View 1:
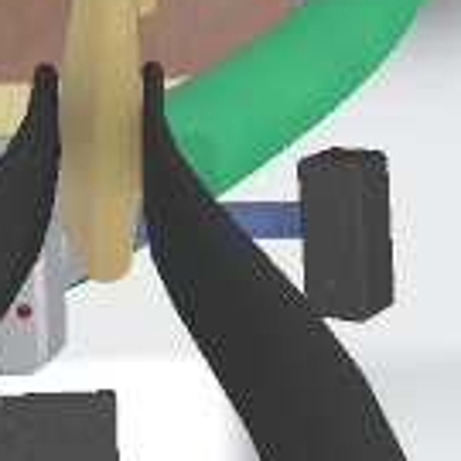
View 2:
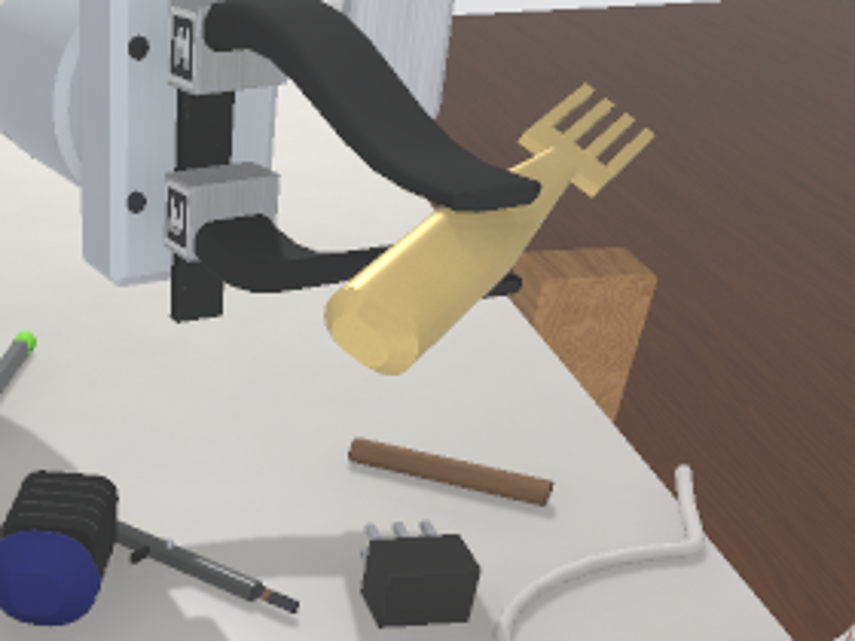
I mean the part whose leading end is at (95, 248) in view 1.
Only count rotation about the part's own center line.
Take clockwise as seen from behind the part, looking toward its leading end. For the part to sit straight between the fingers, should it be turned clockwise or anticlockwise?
Clockwise
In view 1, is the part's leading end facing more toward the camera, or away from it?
Away
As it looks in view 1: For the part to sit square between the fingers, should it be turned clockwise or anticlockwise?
Clockwise
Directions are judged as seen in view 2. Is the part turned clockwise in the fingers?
Yes
